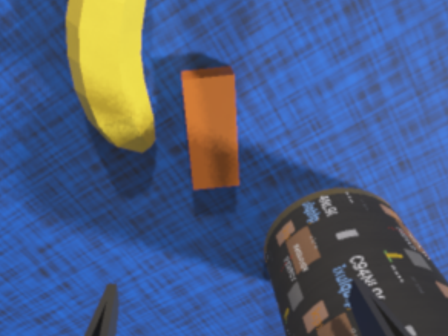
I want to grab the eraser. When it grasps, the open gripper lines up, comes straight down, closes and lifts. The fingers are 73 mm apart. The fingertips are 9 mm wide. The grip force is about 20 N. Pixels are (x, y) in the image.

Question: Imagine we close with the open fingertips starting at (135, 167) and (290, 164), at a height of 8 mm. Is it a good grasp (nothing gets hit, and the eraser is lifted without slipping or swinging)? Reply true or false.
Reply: true
